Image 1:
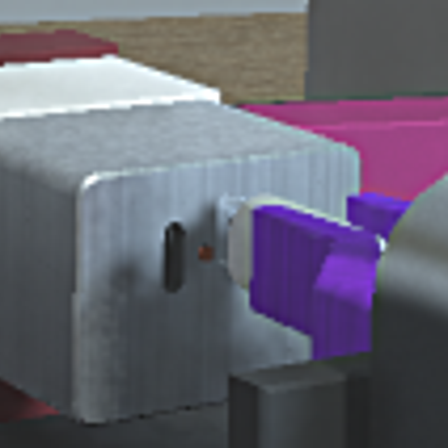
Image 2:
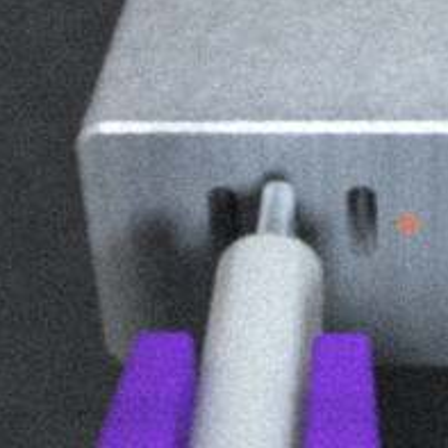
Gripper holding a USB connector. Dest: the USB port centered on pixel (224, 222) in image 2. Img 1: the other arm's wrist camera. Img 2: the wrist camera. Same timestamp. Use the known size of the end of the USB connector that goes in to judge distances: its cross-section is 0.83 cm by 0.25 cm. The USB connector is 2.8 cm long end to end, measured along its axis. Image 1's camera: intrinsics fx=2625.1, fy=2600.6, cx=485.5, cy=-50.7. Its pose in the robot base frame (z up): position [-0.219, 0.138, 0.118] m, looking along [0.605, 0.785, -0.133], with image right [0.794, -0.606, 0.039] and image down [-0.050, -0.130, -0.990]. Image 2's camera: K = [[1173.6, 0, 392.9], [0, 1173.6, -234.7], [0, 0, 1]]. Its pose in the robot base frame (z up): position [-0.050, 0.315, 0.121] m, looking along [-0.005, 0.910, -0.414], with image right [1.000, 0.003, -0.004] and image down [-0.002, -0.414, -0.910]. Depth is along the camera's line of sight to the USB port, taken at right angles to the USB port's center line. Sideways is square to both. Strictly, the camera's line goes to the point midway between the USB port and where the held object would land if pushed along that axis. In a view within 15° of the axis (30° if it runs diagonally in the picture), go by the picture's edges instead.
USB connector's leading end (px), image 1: [225, 229]
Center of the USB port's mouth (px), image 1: [173, 257]
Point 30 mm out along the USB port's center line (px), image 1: [317, 319]
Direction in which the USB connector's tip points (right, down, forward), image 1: [-0.61, -0.13, 0.78]
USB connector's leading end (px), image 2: [279, 215]
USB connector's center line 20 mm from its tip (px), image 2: [254, 428]
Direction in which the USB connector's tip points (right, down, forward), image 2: [0.00, -0.41, 0.91]
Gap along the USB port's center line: 2.5 mm
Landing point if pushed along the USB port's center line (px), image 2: [282, 194]
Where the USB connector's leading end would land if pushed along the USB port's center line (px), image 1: [214, 224]

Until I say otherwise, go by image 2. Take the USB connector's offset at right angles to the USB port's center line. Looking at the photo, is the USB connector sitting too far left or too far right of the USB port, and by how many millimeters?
Too far right, 4.7 mm

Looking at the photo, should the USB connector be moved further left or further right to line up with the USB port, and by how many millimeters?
Further left, 4.7 mm

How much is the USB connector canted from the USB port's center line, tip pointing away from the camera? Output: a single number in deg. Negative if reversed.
0

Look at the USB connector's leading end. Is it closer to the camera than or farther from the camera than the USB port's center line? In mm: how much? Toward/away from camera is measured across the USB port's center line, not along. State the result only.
Closer, 4.1 mm

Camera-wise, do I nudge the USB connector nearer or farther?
farther
